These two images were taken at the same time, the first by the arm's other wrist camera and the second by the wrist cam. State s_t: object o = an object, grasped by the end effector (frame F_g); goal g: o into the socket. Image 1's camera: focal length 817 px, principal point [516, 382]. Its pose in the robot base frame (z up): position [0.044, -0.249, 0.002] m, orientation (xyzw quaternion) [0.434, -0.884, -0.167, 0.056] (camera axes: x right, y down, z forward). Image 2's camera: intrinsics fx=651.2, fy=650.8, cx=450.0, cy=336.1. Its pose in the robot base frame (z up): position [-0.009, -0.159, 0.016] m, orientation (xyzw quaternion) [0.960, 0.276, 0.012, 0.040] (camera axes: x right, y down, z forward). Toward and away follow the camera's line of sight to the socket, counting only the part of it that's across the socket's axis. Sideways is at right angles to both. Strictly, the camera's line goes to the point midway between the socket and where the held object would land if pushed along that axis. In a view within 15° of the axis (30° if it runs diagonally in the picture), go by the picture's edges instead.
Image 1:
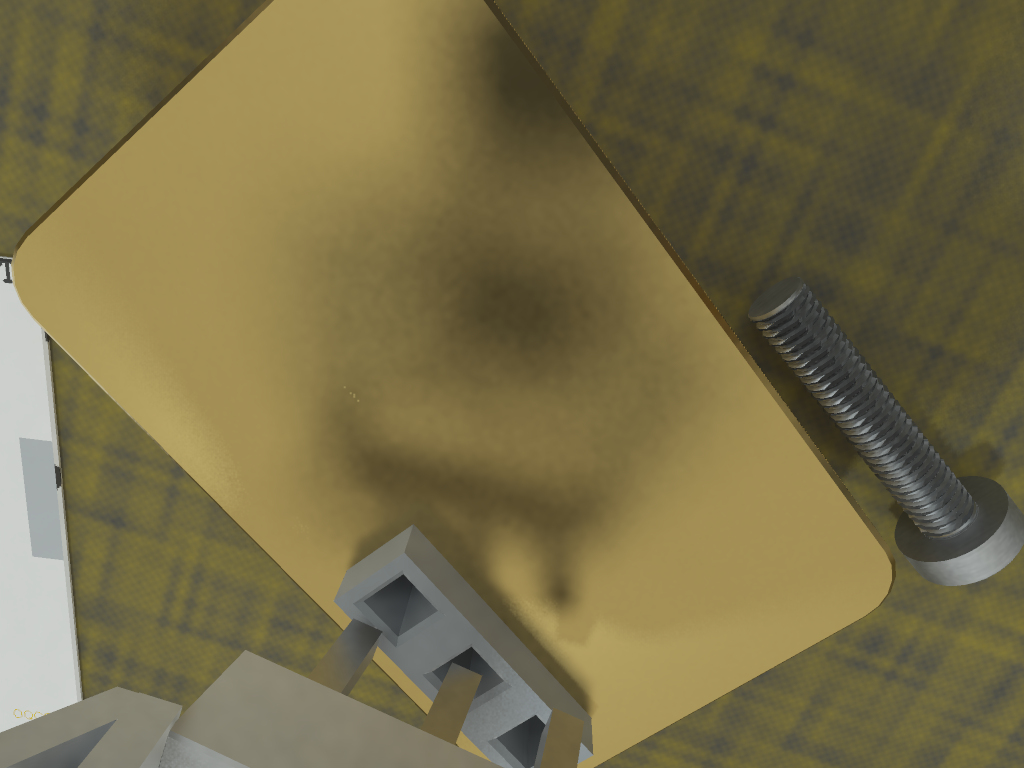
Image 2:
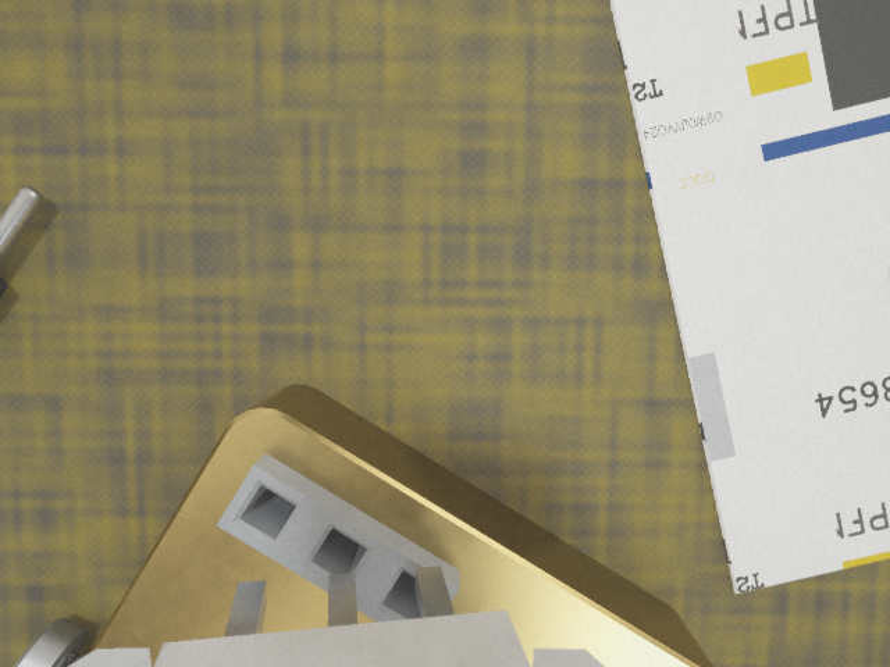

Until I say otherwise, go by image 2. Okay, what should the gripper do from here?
Tilt the object's back end 11° to the left and 2° toward the viewer, pivoting on its leading end. Turn it 32° clockwise, as seen from its back end. Move the object 0.002 m to the left and 0.002 m toward the viewer. Then guide it straight in.
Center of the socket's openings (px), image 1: [467, 680]
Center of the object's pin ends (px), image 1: [461, 682]
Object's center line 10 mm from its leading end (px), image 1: [437, 737]
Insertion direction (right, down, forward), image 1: [0.05, -0.34, 0.94]
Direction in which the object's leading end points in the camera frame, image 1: [0.17, -0.19, 0.97]
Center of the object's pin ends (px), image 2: [342, 585]
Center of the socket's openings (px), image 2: [338, 557]
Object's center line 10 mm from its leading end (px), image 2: [343, 630]
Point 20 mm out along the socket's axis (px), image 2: [308, 631]
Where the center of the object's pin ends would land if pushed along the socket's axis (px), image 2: [346, 574]
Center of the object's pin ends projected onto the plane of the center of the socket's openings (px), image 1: [465, 661]
